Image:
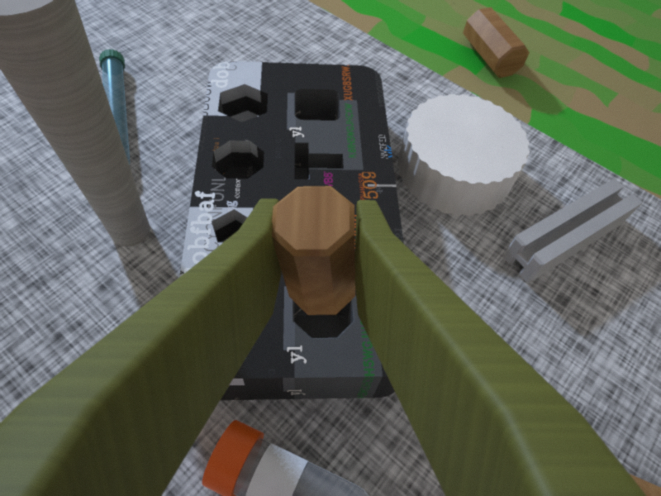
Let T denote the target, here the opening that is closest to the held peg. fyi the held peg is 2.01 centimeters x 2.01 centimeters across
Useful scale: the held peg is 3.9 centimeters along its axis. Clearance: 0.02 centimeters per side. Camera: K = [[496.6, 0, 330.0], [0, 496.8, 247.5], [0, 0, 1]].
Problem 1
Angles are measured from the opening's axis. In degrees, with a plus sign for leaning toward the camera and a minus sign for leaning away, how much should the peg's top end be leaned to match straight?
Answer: -4°
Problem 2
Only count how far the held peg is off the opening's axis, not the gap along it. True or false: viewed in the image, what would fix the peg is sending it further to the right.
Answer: True
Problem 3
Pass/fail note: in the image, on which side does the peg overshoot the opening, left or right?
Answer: Left
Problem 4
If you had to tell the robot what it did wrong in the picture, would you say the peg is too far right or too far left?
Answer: I'd say it's too far left.
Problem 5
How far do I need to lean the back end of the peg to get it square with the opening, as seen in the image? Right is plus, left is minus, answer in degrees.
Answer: 6°
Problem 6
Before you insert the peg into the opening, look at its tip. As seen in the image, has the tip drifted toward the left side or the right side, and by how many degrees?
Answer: The right side, 6 degrees
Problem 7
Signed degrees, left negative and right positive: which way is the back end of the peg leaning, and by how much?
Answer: -6°
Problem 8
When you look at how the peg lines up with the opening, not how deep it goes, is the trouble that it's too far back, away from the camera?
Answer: No
